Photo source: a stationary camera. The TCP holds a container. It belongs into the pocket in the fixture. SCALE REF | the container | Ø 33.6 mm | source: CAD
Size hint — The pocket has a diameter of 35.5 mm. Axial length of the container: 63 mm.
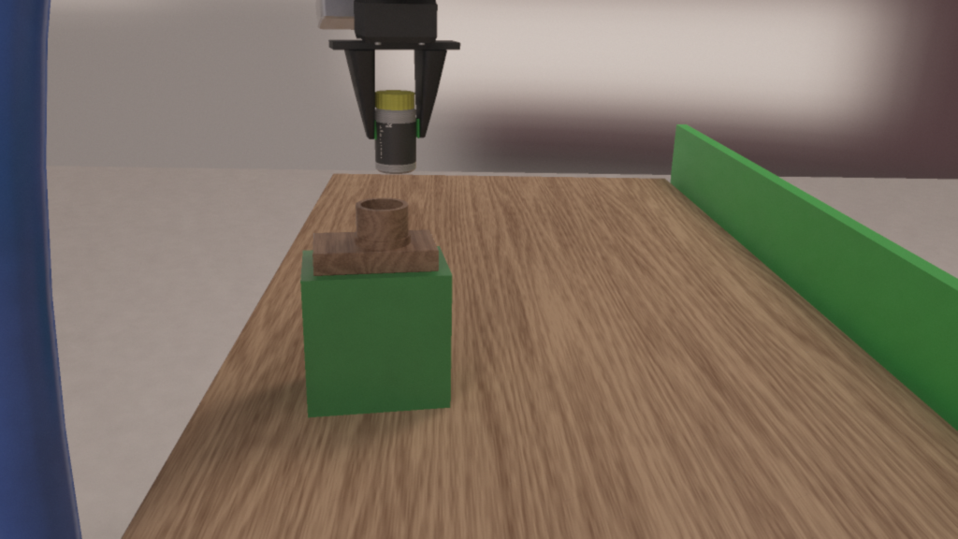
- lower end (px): [395, 170]
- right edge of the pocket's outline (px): [403, 204]
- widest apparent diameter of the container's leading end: 36 px
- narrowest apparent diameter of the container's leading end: 8 px
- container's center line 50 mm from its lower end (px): [395, 109]
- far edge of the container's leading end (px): [395, 166]
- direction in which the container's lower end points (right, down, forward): [-0.02, 0.94, 0.34]
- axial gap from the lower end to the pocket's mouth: 29.1 mm
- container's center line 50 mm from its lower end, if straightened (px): [395, 109]
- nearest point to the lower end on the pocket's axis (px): [381, 170]
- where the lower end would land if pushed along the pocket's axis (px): [396, 204]
